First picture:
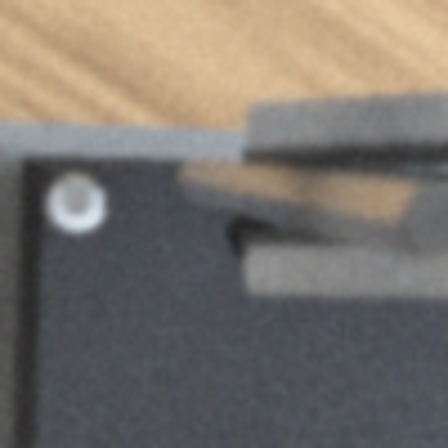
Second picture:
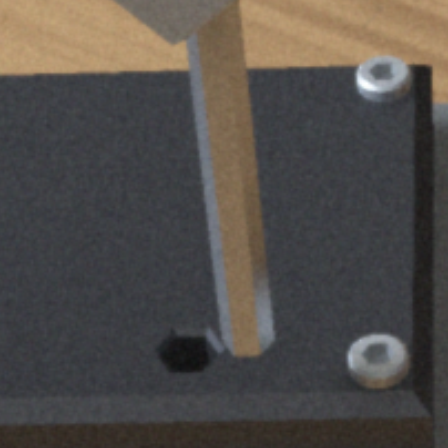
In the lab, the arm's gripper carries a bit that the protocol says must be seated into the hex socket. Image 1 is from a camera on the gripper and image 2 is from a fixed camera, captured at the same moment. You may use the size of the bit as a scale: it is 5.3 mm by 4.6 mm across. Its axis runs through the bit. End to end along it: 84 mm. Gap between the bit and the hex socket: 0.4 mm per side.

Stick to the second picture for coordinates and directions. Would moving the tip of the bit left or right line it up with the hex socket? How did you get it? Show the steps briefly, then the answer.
Leading end at x=248, y=342, hex socket at x=189, y=349
Gap along the axis ≈ 7.0 mm
Pushed straight in, it lands at x=254, y=389
Its miss has a component of 59.1 px right
Scale that way ≈ 9.52 px/mm
Offset = 59.1 / 9.52 = 6.2 mm
=> left
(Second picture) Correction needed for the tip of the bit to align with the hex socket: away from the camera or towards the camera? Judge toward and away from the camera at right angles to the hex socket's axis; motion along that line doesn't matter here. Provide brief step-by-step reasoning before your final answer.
Leading end at x=248, y=342, hex socket at x=189, y=349
Gap along the axis ≈ 7.0 mm
Pushed straight in, it lands at x=254, y=389
Its miss has a component of 47.6 px towards the camera
Scale that way ≈ 6.91 px/mm
Offset = 47.6 / 6.91 = 6.9 mm
=> away
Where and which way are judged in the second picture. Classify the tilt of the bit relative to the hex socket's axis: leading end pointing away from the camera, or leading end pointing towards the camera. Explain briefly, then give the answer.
Leading end at x=248, y=342
30 mm back along its center line: x=222, y=106
If it were straight, that would be at x=221, y=120
The difference has a component of 14.2 px away from the camera
At about 7.06 px/mm, that's 14.2 / 7.06 = 2.0 mm
Its tail end leans asin(2.0 / 30) = 4° that way, so its leading end points towards the camera
=> towards
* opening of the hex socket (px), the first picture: x=250, y=234
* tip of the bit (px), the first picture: x=200, y=178
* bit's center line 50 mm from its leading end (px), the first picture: x=307, y=198
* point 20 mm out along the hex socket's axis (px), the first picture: x=289, y=233
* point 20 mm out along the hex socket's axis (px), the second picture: x=169, y=212
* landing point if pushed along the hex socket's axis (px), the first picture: x=189, y=180
